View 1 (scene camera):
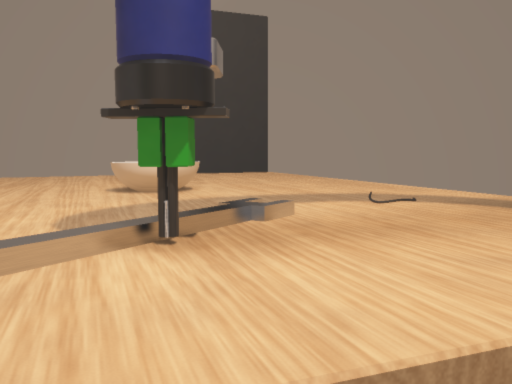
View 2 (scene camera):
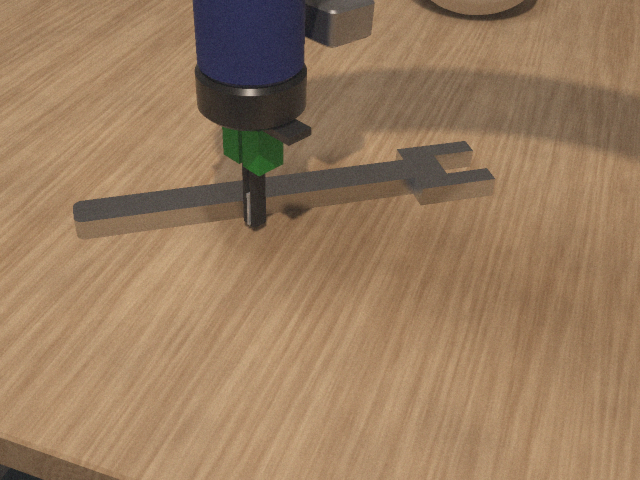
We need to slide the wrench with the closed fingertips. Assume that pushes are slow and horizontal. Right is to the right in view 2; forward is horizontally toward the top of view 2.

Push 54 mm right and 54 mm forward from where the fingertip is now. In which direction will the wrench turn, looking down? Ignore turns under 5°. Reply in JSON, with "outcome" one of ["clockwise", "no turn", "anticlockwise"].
{"outcome": "no turn"}
